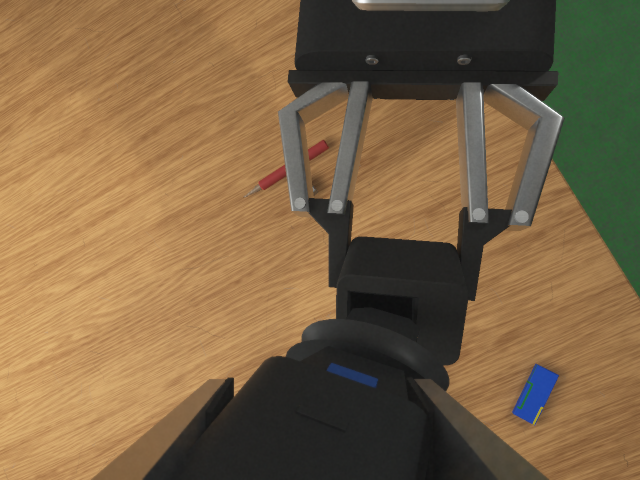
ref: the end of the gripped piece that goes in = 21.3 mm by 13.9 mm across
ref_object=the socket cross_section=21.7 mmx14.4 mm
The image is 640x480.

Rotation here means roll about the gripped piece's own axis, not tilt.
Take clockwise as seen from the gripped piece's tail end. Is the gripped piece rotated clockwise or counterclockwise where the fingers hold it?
Clockwise
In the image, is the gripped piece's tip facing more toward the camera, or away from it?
Away
